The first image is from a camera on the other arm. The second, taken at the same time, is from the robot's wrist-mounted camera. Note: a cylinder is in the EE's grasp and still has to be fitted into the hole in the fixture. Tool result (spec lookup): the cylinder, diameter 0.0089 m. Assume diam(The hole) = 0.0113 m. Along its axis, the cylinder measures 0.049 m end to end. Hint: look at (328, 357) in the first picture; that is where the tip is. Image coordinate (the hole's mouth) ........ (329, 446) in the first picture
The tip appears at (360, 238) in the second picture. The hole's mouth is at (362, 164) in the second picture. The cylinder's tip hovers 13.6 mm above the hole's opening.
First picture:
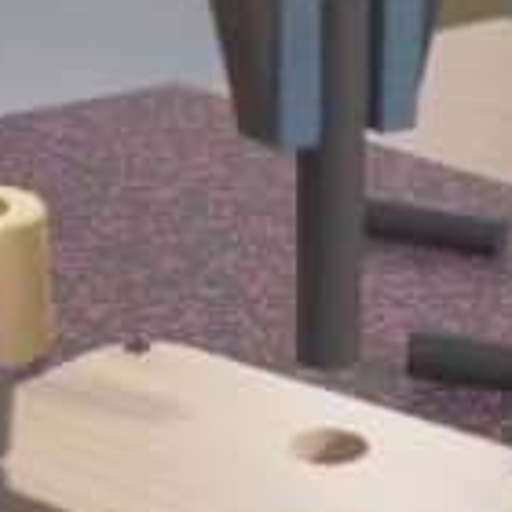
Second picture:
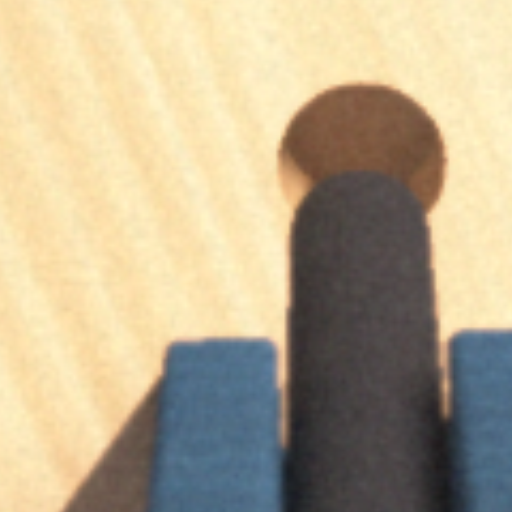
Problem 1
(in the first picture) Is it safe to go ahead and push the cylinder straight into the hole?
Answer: Yes. It's lined up and straight, so slide it straight in.
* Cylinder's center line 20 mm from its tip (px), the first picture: (330, 215)
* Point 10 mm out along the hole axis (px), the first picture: (329, 381)
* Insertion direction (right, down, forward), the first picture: [0.01, 0.90, 0.43]
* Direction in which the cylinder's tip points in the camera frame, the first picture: [0.01, 0.90, 0.43]
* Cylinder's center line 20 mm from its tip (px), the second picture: (363, 365)
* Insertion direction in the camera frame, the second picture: [-0.01, -0.12, 0.99]
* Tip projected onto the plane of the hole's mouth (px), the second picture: (357, 164)
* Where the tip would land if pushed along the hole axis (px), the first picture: (327, 447)
